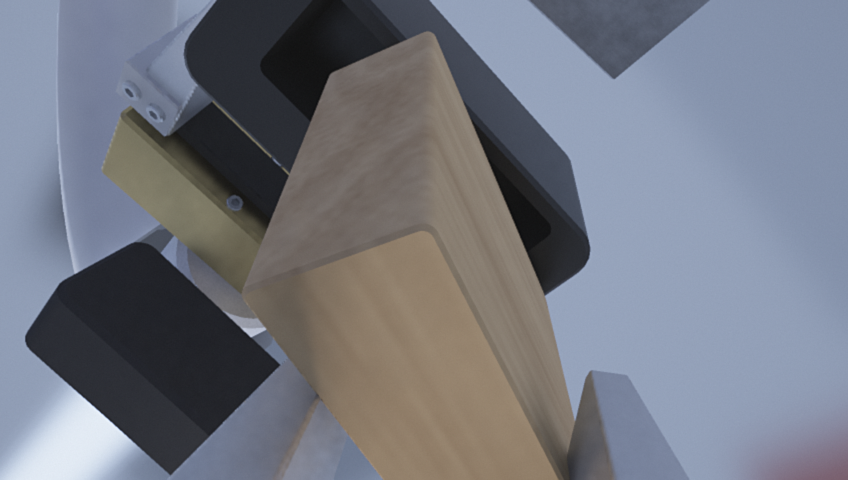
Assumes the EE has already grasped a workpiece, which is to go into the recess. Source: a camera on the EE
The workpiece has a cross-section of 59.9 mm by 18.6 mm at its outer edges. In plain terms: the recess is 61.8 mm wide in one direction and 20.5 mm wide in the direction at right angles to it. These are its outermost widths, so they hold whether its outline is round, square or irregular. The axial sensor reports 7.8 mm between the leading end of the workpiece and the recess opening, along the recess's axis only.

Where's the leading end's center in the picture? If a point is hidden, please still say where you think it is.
x=449, y=201
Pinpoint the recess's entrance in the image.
x=409, y=150
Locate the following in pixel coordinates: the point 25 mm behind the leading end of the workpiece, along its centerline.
x=453, y=287
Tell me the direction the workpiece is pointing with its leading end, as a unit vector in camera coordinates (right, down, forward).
[0.01, -0.56, 0.83]
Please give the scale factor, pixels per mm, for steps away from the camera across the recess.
5.0
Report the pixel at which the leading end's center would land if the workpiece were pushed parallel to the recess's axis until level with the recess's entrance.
x=454, y=186
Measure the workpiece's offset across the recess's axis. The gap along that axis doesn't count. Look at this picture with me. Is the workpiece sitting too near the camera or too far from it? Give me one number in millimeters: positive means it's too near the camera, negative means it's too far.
-3.6 mm
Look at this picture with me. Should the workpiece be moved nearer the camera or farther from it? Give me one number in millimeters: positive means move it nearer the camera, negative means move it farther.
+3.6 mm
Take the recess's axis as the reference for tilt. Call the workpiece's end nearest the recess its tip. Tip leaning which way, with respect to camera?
Toward the camera.
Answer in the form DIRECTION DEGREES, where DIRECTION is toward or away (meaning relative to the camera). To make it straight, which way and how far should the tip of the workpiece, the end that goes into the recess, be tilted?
away 5
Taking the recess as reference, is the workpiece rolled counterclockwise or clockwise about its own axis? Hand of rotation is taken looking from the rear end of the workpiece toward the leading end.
Clockwise
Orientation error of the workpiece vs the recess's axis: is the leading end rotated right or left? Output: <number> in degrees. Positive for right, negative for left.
-10
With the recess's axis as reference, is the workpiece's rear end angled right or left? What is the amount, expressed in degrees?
Right, 10 degrees
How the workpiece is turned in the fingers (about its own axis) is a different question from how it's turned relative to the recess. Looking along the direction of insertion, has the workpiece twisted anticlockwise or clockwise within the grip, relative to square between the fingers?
anticlockwise
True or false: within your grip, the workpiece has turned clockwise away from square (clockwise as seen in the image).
False
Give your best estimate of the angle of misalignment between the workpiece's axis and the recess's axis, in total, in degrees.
11 degrees
